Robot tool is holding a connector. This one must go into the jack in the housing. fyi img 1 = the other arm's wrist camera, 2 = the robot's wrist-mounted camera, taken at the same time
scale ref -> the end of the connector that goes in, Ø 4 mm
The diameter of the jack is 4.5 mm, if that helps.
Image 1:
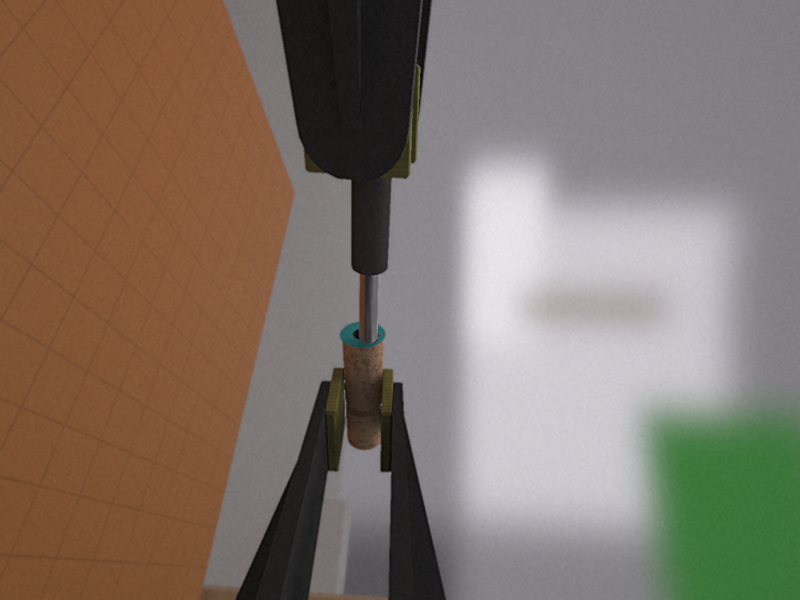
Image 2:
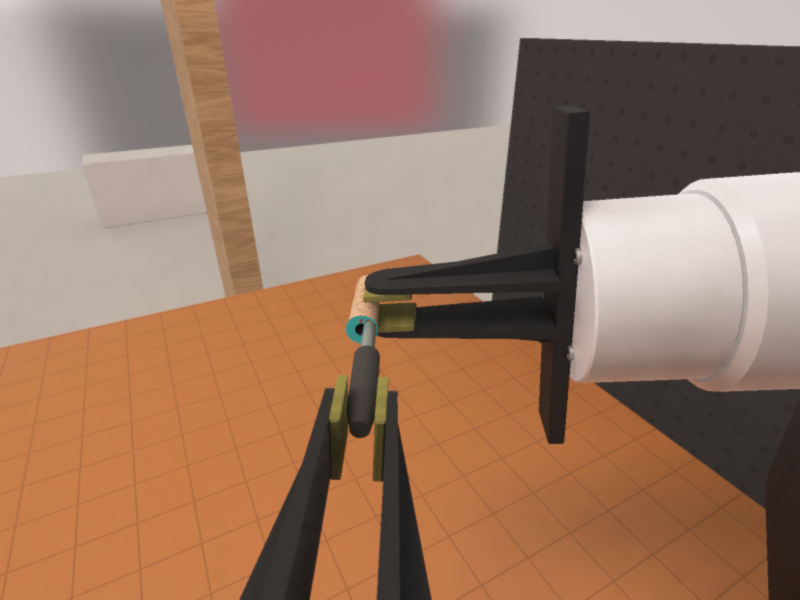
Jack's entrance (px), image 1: (362, 334)
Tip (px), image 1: (368, 339)
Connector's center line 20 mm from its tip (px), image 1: (369, 257)
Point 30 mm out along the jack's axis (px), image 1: (359, 204)
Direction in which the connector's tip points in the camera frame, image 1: [-0.06, 0.83, 0.55]
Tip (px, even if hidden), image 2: (370, 326)
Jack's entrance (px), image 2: (361, 329)
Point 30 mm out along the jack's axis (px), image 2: (352, 388)
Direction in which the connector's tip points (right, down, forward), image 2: [-0.02, -0.43, 0.90]
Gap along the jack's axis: 0.0006 m
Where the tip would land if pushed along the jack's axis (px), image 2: (370, 325)
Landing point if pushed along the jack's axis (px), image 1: (368, 341)
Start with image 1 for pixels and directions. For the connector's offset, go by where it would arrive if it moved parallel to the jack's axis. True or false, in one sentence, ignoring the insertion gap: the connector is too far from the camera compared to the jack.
False, it is not too far from the camera.
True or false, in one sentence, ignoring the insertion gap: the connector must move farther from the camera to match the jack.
True, it must move farther from the camera.
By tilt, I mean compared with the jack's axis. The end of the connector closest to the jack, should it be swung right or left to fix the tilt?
It should be swung right.
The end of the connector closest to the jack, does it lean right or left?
It leans left.
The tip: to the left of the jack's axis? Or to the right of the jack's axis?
Right
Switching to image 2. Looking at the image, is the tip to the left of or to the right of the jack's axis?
Right
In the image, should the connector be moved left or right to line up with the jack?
Left
